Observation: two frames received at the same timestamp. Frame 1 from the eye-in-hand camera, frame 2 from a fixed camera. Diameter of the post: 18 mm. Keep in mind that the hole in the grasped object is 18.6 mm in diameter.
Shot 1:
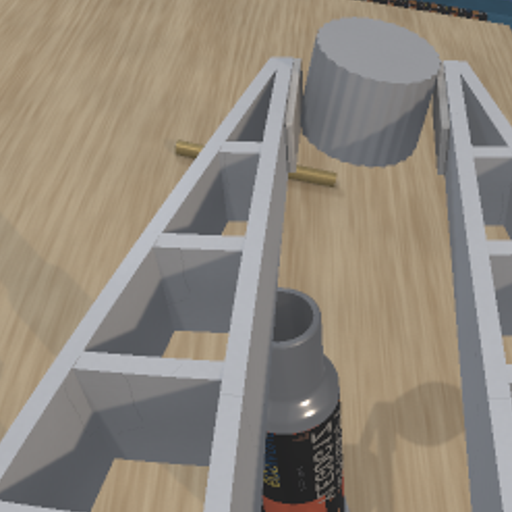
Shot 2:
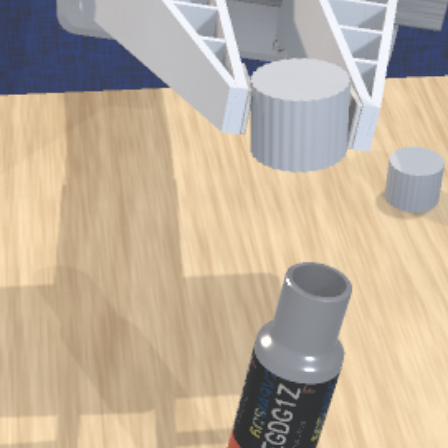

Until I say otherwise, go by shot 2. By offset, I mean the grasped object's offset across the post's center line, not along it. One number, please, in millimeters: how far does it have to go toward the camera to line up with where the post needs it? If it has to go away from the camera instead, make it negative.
-12.5 mm
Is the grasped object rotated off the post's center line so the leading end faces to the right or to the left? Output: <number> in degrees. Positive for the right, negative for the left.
+12
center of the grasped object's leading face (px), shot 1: (358, 129)
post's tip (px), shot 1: (278, 316)
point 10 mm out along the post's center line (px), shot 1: (275, 281)
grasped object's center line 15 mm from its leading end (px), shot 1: (376, 61)
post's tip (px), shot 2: (319, 280)
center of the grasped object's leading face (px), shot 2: (298, 149)
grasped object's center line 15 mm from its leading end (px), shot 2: (299, 89)
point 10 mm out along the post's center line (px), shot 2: (328, 248)
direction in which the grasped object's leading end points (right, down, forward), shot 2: [0.03, 0.79, 0.61]
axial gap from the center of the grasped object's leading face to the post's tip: 41.2 mm
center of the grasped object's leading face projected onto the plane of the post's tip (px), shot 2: (261, 292)
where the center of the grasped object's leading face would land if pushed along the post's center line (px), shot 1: (357, 290)
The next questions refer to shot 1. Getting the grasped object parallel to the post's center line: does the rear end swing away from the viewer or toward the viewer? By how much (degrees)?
away, 2 deg
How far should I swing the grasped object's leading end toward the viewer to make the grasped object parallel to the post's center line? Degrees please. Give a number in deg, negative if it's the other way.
+2
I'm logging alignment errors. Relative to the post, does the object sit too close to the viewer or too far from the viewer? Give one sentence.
It sits too far from the viewer.
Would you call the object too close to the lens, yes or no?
No
